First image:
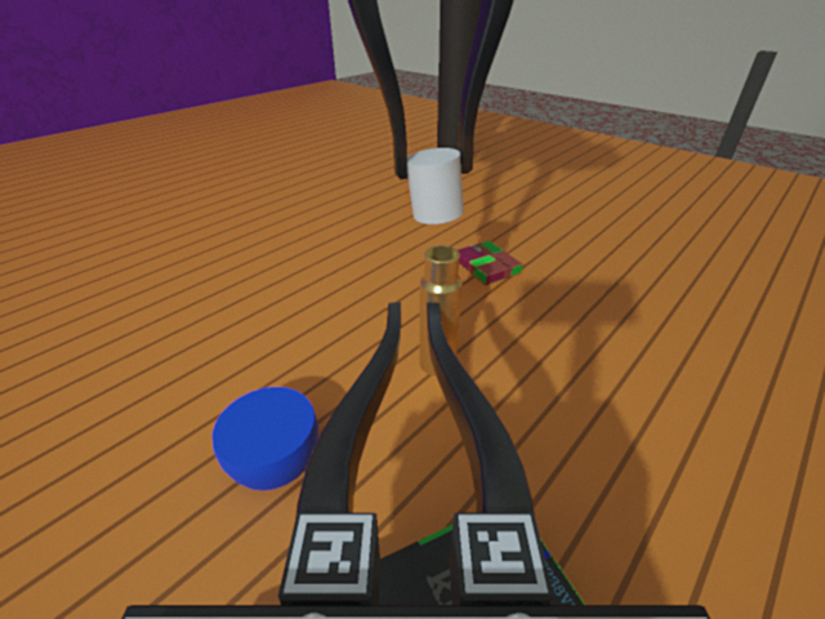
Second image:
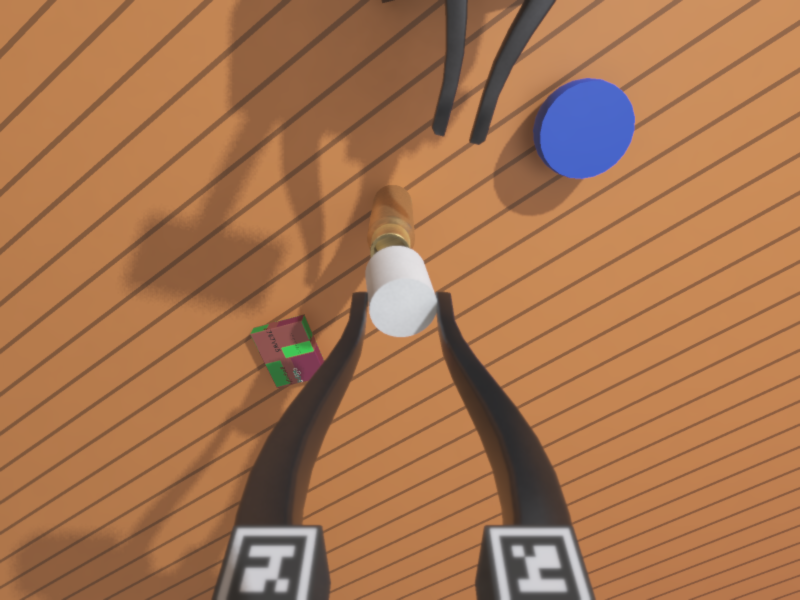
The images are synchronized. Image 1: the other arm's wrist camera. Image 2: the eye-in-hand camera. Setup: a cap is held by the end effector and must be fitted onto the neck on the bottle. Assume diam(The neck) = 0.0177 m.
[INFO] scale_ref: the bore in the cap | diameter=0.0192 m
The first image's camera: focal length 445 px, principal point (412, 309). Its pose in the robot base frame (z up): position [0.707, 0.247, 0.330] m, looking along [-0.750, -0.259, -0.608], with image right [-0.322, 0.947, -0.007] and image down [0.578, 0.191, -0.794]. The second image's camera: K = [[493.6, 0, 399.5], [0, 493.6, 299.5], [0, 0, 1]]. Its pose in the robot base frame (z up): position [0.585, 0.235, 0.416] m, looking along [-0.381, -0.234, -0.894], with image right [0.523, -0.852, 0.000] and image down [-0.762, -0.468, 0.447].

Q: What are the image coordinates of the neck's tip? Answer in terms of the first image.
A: (442, 253)

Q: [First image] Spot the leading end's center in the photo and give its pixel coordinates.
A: (438, 213)

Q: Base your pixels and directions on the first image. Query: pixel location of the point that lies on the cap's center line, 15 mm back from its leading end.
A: (435, 182)

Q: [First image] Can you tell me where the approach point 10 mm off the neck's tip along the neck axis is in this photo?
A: (442, 235)

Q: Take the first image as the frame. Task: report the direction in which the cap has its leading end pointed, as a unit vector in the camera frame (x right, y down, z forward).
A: [0.13, 0.81, 0.57]

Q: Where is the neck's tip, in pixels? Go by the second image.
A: (390, 252)

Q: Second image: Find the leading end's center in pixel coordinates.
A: (395, 273)

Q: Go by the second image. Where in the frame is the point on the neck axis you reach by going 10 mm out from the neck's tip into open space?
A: (389, 261)

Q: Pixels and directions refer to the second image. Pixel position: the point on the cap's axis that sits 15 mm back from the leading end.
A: (399, 292)

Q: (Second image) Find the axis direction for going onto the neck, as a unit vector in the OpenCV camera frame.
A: [0.00, -0.45, 0.89]

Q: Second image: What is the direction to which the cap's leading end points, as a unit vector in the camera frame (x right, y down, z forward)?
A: [-0.11, -0.51, 0.85]

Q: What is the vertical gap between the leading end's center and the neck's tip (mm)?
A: 22

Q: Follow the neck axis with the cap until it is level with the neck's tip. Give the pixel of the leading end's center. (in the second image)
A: (395, 252)

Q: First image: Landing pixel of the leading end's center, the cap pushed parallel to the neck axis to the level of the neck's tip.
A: (437, 253)

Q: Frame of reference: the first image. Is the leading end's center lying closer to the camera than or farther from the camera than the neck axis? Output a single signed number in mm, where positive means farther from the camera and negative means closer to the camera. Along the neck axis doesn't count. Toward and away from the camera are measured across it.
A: -1

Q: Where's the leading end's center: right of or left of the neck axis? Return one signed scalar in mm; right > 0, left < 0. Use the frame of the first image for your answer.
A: -2

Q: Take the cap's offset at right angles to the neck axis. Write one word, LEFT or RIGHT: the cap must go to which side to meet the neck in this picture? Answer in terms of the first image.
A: RIGHT

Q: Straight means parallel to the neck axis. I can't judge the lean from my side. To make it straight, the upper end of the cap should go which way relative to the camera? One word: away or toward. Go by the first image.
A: toward

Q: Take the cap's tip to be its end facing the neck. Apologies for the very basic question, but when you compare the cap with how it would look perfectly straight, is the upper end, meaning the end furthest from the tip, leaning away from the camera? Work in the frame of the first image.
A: Yes

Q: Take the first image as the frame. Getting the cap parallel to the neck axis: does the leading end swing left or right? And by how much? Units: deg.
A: 7° left

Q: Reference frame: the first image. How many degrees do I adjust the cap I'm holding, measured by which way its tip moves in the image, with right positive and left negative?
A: -7°

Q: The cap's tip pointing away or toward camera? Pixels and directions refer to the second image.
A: toward

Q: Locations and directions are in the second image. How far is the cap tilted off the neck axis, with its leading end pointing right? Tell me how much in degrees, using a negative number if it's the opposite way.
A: -7
